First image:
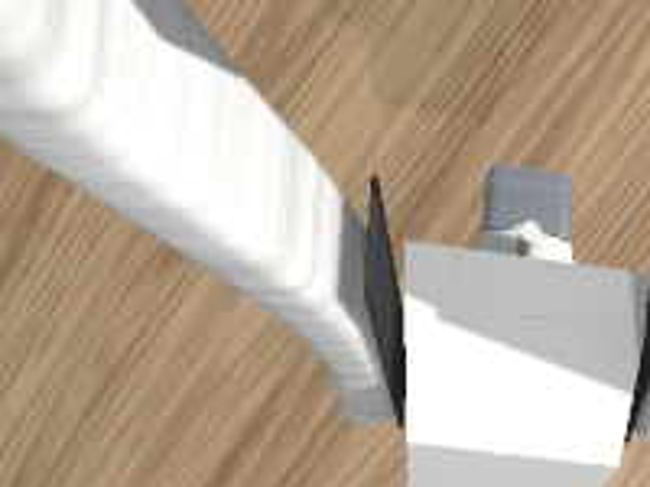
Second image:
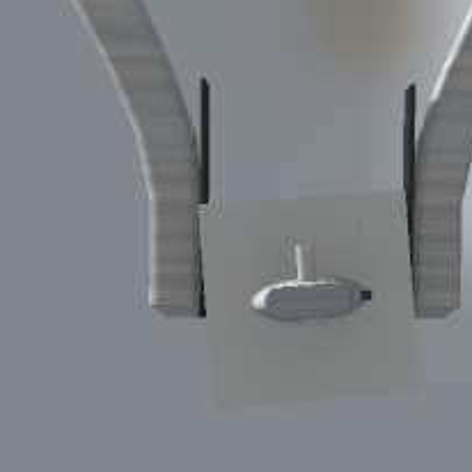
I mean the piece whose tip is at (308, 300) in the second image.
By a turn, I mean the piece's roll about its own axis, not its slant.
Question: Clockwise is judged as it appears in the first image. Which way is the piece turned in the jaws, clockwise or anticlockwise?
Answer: Clockwise
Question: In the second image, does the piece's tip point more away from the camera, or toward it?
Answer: Toward
